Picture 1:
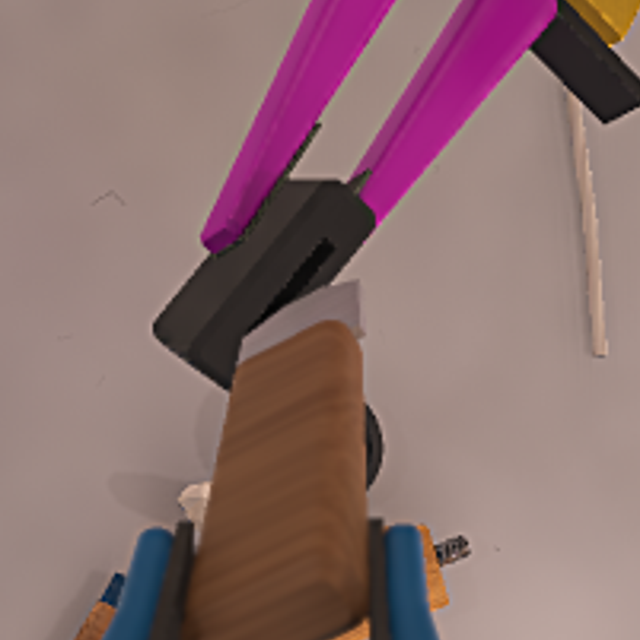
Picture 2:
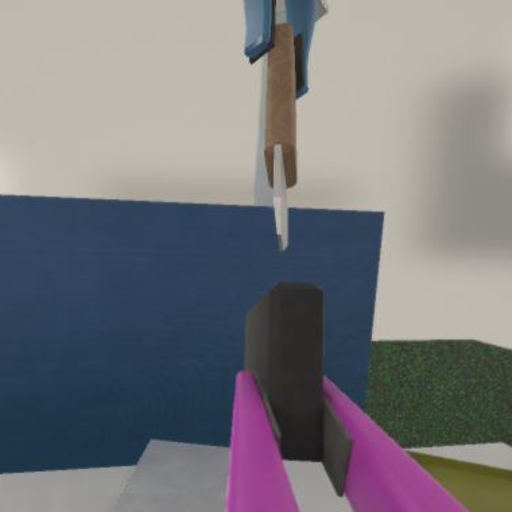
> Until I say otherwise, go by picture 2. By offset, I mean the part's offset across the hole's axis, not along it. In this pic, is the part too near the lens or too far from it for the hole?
Too far

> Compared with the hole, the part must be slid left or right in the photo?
Left

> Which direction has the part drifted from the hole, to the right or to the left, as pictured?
It has drifted to the right.

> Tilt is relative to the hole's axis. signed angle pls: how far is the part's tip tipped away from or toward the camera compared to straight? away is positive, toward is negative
-21.3°
